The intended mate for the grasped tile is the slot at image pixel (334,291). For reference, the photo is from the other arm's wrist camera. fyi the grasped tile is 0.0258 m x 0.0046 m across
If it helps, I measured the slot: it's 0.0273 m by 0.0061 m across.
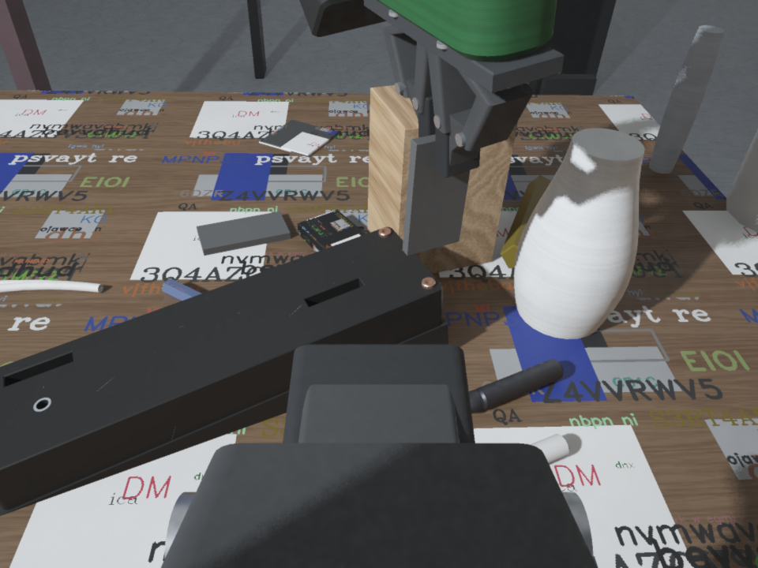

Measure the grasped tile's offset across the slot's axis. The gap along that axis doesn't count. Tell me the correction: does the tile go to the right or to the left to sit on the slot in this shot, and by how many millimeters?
To the left, 44.9 millimeters

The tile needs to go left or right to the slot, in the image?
Left

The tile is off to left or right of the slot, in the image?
Right

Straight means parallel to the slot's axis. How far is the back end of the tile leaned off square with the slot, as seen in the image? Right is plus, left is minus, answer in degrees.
6°

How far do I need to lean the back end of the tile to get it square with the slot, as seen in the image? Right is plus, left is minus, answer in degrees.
-6°

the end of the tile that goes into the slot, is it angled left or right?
left

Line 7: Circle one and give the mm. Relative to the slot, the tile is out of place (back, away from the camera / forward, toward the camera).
Back, away from the camera, 2.5 mm
